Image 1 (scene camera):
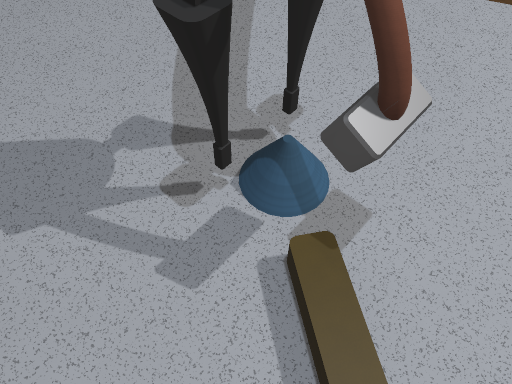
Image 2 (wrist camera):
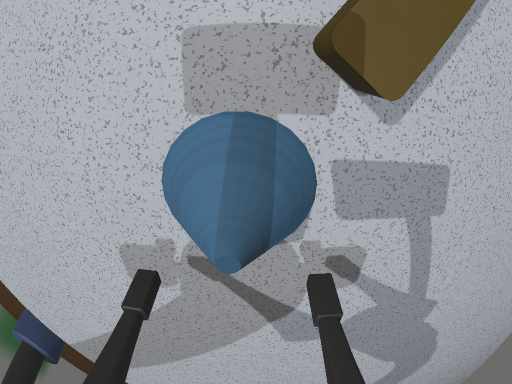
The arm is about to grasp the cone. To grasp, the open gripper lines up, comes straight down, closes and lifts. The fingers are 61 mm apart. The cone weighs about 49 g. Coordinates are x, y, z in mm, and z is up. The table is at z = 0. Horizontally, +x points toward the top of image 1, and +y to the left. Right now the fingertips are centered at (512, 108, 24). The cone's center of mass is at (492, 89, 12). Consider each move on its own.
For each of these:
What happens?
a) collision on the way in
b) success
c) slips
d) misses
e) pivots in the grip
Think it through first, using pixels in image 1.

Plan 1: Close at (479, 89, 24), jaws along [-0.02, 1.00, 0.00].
Open fingertips: (241, 172) and (332, 172)
Their height above the table: 24 mm
Way in: clear.
The fingers overlap it by 8 mm from their tips.
They meet a corner or a slope.
That's too steep for friction to hold.
Answer: c

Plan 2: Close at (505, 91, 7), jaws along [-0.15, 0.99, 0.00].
Open fingertips: (240, 163) and (321, 154)
Their height above the table: 7 mm
Way in: clear.
The fingers overlap it by 26 mm from their tips.
They meet a corner or a slope.
That's too steep for friction to hold.
Answer: c
